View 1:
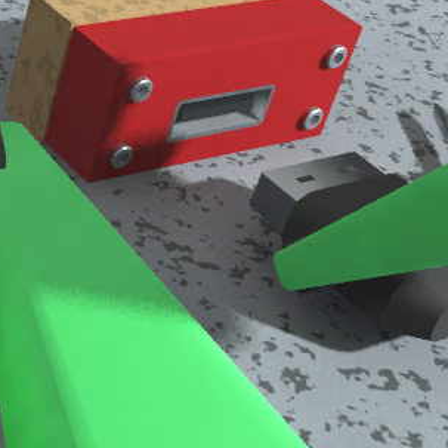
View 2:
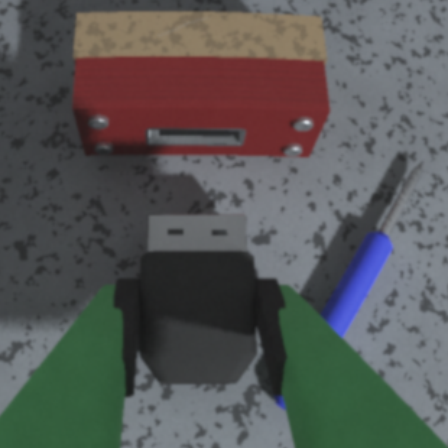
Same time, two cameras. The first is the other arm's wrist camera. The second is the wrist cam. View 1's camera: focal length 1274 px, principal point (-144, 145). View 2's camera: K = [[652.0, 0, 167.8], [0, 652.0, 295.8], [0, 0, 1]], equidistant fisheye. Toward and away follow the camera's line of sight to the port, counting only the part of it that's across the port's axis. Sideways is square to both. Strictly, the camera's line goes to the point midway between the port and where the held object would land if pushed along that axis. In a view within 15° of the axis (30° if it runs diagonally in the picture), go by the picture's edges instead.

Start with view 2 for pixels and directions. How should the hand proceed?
It's lined up and straight, so guide it straight in.
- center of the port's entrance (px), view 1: (221, 113)
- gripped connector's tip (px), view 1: (302, 177)
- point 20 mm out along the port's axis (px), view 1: (294, 171)
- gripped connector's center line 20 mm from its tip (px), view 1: (386, 244)
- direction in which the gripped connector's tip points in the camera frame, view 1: [-0.45, -0.54, 0.71]
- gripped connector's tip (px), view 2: (196, 219)
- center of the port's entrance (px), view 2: (195, 136)
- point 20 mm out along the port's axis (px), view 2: (196, 212)
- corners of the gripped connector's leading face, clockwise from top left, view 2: (148, 214), (246, 214), (242, 225), (149, 224)
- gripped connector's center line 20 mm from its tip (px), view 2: (197, 302)
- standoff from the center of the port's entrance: 21.9 mm
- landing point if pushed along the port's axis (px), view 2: (195, 136)
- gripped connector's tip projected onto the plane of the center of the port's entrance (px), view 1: (221, 112)
